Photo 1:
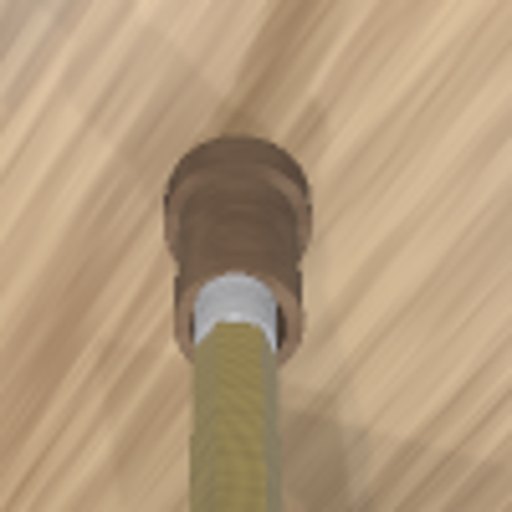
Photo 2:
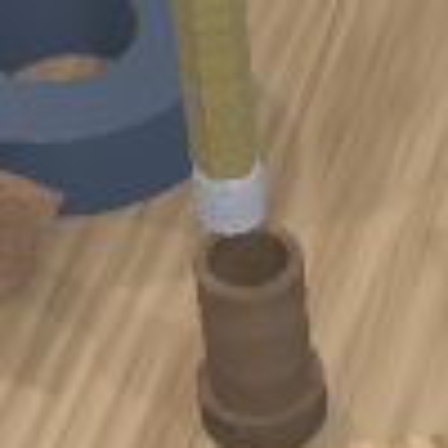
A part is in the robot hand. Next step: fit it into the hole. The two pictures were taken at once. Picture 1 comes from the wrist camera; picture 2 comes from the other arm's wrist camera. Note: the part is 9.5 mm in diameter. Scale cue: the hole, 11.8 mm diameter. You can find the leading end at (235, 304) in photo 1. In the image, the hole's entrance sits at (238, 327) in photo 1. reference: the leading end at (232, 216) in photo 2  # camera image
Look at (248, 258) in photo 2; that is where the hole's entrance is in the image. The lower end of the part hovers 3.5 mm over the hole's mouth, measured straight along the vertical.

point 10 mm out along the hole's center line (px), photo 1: (238, 372)

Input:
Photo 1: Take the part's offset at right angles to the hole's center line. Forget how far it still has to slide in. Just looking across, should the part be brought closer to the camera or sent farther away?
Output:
farther away

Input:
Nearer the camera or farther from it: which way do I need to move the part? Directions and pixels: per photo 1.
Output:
Farther from it.
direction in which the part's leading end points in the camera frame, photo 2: [-0.04, 0.62, 0.78]
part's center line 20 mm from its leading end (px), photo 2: (220, 108)
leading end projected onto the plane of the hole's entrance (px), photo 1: (235, 289)
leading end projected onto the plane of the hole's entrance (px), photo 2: (234, 234)
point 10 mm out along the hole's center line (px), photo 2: (242, 207)

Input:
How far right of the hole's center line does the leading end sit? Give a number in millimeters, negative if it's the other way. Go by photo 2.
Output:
-1.5

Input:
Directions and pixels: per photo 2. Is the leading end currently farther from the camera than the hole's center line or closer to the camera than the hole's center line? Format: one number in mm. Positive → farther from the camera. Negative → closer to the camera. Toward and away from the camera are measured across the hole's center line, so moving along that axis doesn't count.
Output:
5.2

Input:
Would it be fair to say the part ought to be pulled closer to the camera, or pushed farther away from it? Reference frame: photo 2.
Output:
pulled
